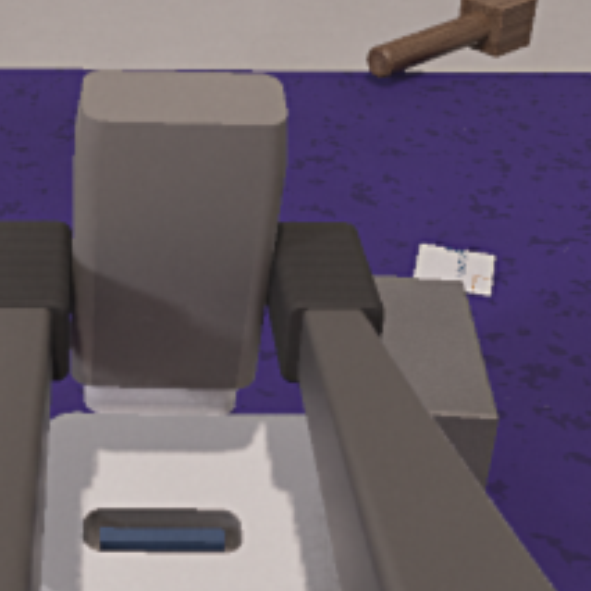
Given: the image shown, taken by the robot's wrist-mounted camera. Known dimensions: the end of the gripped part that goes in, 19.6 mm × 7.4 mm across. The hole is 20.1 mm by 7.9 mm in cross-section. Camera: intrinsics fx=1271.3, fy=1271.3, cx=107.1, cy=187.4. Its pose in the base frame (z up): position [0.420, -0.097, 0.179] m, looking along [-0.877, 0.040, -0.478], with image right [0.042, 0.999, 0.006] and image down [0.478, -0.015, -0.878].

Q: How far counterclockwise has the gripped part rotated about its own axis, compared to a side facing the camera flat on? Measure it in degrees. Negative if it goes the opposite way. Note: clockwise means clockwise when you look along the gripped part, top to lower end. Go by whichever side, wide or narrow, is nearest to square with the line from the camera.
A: 5

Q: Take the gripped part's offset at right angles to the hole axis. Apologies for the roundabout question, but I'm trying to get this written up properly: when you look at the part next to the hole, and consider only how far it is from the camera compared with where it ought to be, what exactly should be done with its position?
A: Move it closer to the camera

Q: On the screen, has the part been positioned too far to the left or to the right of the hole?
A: It has been positioned too far to the left.

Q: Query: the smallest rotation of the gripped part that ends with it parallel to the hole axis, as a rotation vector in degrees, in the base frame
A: [1, -10, 0]

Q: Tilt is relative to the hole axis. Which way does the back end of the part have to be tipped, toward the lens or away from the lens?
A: Away from the lens

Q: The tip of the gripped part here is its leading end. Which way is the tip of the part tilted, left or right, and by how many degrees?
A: Left, 2 degrees

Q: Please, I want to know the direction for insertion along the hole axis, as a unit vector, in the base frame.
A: [0.00, 0.00, -1.00]

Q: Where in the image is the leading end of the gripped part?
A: (159, 394)

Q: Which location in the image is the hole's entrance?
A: (162, 530)

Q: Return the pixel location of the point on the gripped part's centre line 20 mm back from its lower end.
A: (168, 282)

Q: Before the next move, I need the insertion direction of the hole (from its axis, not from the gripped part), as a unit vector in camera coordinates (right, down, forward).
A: [-0.01, 0.88, 0.48]

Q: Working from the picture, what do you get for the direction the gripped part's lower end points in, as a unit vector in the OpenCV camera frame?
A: [-0.03, 0.78, 0.63]

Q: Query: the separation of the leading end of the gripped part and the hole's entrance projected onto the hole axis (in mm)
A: 11.1 mm

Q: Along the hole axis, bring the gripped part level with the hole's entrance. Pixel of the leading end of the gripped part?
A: (157, 459)

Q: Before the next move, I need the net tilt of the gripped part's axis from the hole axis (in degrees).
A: 10°
